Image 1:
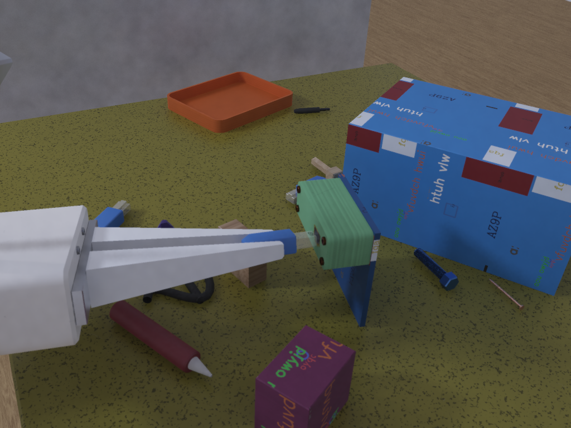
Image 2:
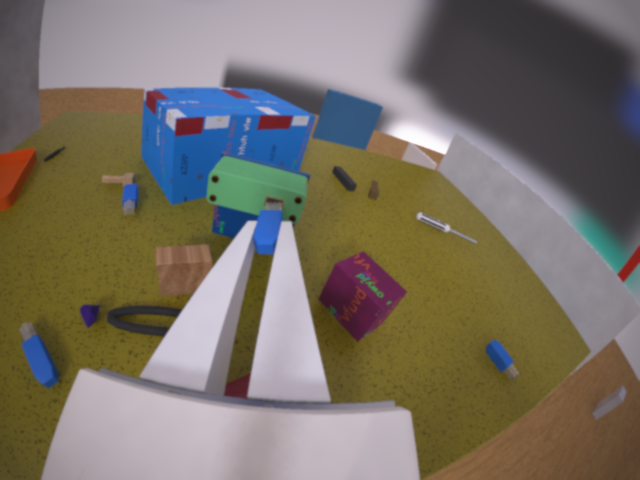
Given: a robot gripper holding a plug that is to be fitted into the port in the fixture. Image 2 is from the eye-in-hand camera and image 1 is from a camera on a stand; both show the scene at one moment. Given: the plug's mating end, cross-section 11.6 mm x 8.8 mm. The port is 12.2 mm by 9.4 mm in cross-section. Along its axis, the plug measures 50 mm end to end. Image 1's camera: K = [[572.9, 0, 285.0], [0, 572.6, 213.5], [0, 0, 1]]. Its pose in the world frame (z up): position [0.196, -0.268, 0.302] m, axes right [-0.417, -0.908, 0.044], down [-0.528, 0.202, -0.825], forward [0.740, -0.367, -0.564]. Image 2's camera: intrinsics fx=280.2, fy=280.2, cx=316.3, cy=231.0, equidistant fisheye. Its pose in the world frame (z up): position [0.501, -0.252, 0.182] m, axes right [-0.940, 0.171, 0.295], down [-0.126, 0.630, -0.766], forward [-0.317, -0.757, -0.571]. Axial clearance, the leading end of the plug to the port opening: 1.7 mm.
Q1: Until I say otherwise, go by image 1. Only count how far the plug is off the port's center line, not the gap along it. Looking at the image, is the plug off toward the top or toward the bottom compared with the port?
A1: It's off toward the bottom of the image.

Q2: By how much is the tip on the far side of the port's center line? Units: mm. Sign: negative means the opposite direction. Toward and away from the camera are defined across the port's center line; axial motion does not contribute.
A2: +0.8

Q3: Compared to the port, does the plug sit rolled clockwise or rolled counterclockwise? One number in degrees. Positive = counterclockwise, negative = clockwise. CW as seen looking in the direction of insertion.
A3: +17

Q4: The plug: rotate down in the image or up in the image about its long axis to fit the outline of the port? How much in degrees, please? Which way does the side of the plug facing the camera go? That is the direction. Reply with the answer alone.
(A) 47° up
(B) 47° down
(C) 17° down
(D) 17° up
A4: C
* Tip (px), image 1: (314, 238)
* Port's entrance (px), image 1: (316, 235)
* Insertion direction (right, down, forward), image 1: [0.97, -0.10, 0.22]
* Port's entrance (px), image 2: (274, 203)
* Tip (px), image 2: (273, 206)
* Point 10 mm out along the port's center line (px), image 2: (272, 210)
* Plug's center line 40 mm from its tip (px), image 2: (267, 239)
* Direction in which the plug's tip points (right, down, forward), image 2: [-0.02, -0.60, 0.80]
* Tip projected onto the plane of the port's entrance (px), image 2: (274, 204)
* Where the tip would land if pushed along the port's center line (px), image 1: (316, 237)
